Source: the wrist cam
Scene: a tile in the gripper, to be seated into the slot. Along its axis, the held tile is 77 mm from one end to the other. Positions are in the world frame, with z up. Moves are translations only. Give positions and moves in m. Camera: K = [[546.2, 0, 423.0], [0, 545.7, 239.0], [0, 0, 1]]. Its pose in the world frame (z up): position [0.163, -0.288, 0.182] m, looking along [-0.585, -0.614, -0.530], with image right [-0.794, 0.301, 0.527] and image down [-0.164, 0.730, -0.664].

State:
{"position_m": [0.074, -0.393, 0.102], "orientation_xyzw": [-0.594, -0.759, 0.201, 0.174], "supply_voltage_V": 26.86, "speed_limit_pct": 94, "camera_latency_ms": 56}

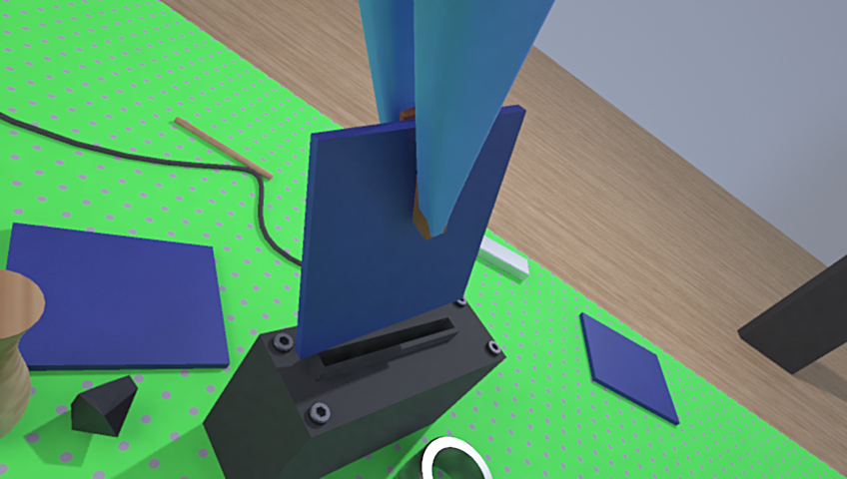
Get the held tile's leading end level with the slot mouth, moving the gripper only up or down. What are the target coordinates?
[0.074, -0.393, 0.092]

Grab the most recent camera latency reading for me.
56 ms
